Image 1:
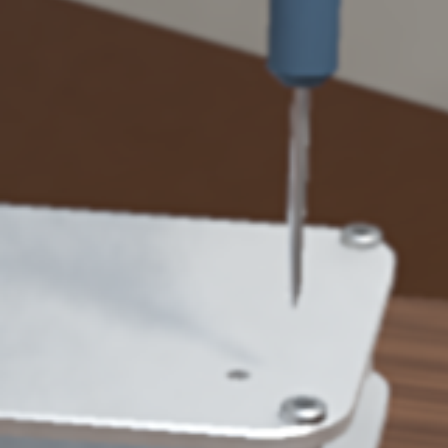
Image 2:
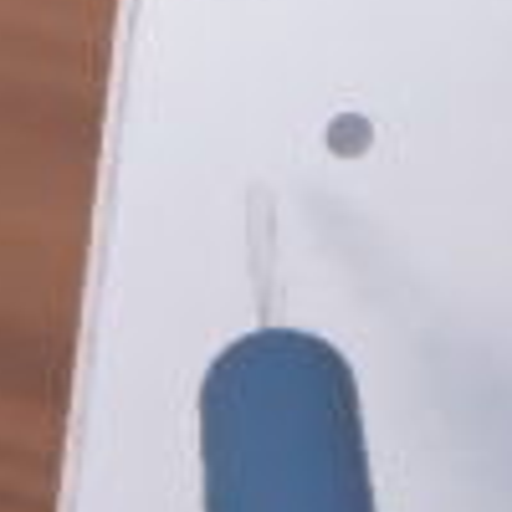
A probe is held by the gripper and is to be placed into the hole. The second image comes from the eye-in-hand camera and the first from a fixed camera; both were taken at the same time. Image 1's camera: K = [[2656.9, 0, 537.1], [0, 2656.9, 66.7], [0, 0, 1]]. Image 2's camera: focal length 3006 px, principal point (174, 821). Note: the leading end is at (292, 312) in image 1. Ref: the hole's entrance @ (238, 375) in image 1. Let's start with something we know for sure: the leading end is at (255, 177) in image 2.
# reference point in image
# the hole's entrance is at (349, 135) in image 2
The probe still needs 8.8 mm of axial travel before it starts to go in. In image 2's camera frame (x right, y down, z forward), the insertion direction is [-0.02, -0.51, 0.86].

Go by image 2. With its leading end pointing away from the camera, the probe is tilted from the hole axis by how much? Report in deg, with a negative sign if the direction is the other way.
-3
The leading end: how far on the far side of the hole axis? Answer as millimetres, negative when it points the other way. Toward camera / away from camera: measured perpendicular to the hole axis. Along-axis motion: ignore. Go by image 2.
-1.5
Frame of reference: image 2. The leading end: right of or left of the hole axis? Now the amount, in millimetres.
left, 6.5 mm
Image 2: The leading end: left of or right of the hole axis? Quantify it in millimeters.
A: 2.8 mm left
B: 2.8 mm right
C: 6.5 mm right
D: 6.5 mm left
D
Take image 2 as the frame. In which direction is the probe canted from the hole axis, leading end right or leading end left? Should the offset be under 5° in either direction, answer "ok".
ok
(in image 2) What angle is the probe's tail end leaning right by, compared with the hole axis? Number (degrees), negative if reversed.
-1
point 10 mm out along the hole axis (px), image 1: (240, 301)
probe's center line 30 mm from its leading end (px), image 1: (301, 80)
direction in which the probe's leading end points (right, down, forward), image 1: [-0.06, 0.97, 0.22]
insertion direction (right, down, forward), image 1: [-0.06, 0.96, 0.28]
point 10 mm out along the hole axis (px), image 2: (360, 185)
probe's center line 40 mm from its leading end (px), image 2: (285, 471)
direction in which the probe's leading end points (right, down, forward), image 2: [-0.02, -0.57, 0.82]
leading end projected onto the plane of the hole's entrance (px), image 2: (249, 133)
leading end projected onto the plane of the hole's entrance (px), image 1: (290, 376)
